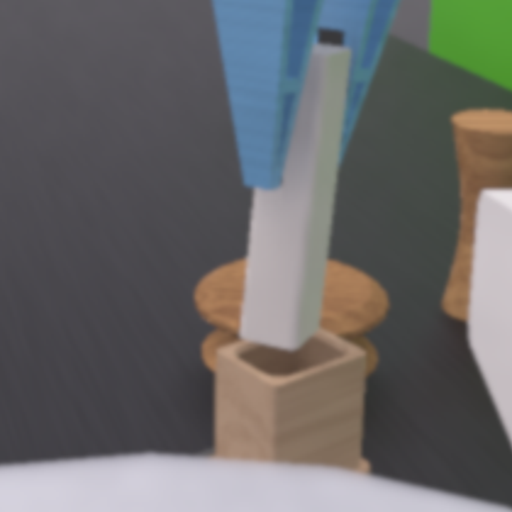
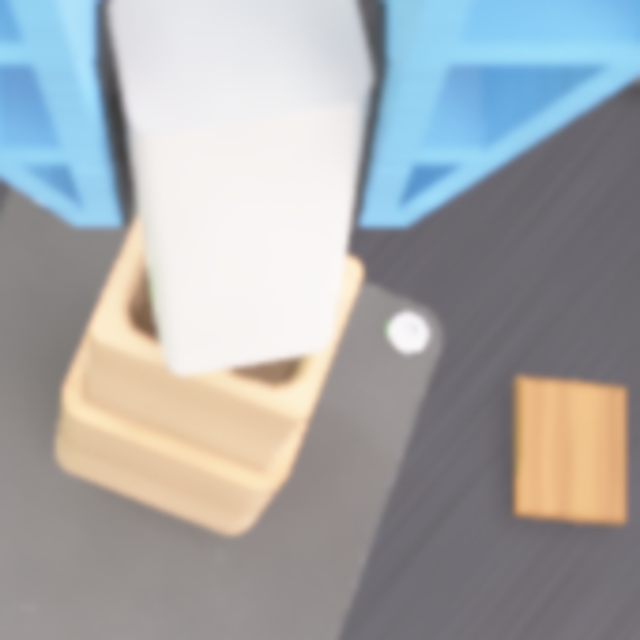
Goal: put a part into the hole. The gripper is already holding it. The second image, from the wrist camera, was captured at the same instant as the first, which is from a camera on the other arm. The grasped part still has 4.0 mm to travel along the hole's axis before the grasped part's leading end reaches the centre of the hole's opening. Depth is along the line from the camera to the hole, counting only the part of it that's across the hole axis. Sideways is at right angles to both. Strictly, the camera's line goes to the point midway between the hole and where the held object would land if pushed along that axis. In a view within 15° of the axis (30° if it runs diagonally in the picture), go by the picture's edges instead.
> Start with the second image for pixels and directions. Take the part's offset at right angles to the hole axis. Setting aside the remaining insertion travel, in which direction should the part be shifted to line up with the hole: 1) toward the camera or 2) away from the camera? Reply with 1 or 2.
2
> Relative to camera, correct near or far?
Far
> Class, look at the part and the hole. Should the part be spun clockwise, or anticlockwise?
clockwise
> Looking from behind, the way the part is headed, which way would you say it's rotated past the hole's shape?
Counterclockwise.
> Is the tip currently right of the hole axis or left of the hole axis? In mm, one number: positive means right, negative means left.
1.5
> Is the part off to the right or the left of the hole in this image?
The right
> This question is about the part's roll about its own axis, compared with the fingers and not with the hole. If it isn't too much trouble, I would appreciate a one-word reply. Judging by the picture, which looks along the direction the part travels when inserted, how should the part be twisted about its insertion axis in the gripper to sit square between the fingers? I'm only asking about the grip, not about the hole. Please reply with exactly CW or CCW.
CW
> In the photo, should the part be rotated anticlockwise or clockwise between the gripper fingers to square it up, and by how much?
It should be rotated 10° clockwise between the fingers.
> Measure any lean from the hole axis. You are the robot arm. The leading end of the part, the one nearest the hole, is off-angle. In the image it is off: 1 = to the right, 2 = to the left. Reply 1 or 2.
1
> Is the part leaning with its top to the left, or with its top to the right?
Top to the left
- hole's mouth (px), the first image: (291, 351)
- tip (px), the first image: (280, 332)
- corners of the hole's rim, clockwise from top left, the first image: (231, 351), (304, 327), (350, 351), (276, 378)
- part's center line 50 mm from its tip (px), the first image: (306, 89)
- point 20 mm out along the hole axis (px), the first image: (294, 260)
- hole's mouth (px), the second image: (228, 299)
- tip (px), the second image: (240, 308)
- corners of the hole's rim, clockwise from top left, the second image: (167, 208), (335, 276), (291, 392), (119, 323)
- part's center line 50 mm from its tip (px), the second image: (239, 93)
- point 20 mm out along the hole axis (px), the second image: (256, 232)
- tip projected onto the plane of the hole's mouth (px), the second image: (235, 320)
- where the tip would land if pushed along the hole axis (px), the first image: (279, 349)
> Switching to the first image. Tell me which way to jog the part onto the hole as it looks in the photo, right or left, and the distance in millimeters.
Right, 2.3 millimeters
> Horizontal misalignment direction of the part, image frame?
left
